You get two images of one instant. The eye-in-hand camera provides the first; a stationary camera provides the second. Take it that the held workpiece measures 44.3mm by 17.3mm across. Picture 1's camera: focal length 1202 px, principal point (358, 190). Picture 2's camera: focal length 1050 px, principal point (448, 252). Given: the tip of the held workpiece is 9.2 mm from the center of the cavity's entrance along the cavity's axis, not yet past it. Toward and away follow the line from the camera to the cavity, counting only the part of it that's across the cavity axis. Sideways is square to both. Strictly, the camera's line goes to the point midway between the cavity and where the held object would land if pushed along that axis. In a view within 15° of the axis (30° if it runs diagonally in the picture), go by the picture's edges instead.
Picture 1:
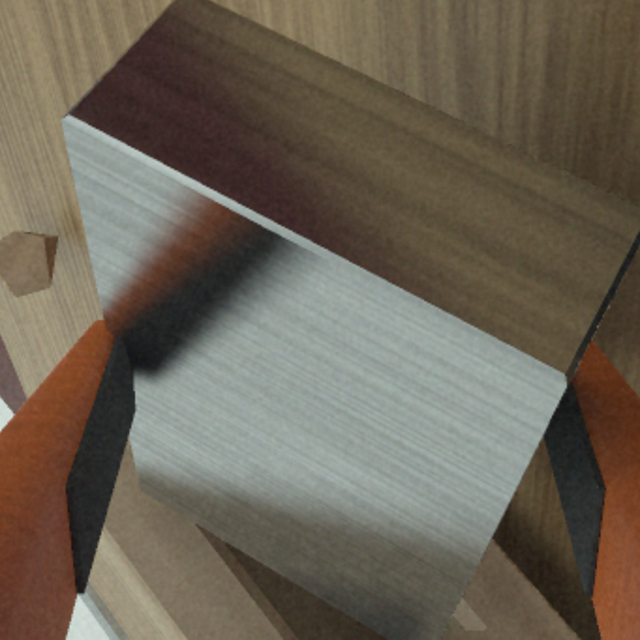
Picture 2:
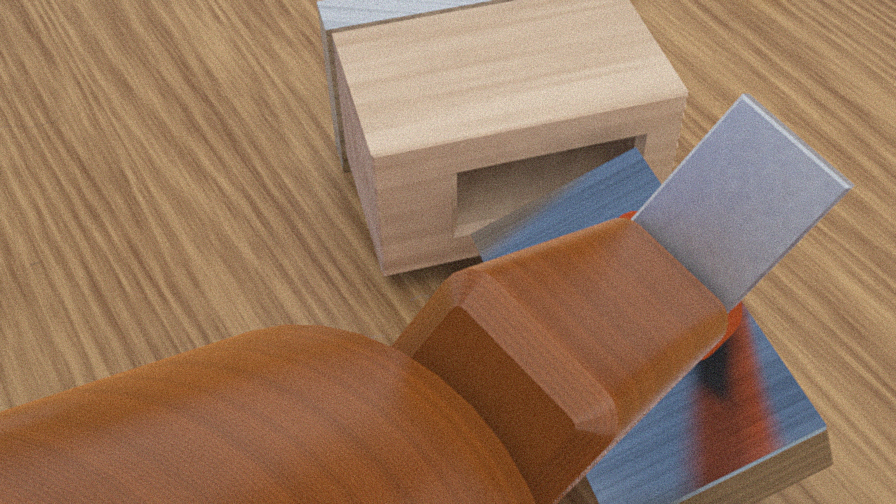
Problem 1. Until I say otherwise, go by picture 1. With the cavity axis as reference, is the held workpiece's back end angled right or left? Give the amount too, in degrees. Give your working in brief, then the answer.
Tip at (313, 520)
50 mm back along its center line: (333, 354)
If it were straight, that would be at (364, 362)
The difference has a component of 31.4 px left
At about 9.88 px/mm, that's 31.4 / 9.88 = 3.2 mm
Its back end leans asin(3.2 / 50) = 4° that way, so its tip points right
=> 4° left
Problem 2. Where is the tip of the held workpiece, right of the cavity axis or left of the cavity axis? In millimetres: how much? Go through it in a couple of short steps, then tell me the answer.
Tip at (313, 520), cavity at (311, 539)
Gap along the axis ≈ 9.2 mm
Pushed straight in, it lands at (306, 541)
Its miss has a component of 4.2 px left
Scale that way ≈ 7.05 px/mm
Offset = 4.2 / 7.05 = 0.6 mm
=> 0.6 mm left
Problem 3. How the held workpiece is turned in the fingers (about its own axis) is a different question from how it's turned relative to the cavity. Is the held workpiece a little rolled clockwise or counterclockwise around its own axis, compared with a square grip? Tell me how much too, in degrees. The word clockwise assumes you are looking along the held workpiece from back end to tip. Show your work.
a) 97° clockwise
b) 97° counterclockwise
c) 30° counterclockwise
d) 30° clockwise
Across its tip, its midline runs from (180, 442) to (454, 603)
Square in the fingers, that would run from (152, 516) to (471, 524)
So it's rolled about 30° clockwise
=> d
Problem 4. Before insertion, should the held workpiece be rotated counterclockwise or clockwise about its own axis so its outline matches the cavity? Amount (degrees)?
20° clockwise
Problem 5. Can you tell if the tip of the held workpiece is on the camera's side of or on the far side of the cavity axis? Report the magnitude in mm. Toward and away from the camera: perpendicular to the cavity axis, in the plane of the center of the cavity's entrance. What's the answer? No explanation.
0.4 mm to the camera's side
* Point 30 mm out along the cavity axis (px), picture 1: (336, 464)
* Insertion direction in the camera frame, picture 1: [-0.13, 0.55, 0.83]
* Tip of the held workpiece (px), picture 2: (561, 210)
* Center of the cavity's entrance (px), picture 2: (548, 186)
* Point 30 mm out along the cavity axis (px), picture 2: (589, 275)
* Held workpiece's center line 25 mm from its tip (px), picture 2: (603, 283)
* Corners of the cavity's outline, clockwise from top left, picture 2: (458, 178), (639, 140), (630, 195), (459, 231)
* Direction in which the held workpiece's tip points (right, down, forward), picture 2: [-0.31, -0.69, 0.65]
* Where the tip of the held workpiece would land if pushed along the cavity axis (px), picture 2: (549, 184)
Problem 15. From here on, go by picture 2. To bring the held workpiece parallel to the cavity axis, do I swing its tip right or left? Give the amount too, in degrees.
4° right
